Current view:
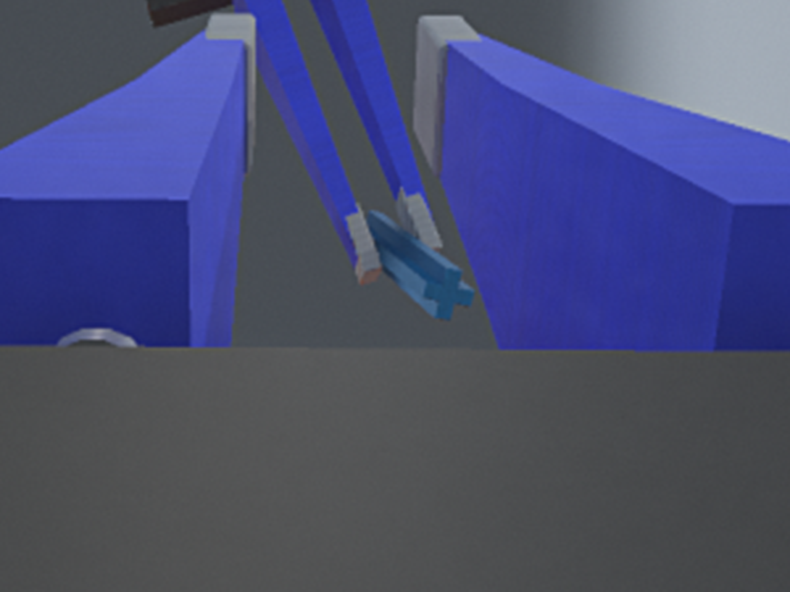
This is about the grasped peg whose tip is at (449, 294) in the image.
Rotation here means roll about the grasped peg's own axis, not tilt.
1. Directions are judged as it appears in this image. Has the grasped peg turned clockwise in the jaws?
yes
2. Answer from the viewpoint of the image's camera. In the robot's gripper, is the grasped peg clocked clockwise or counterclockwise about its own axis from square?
clockwise
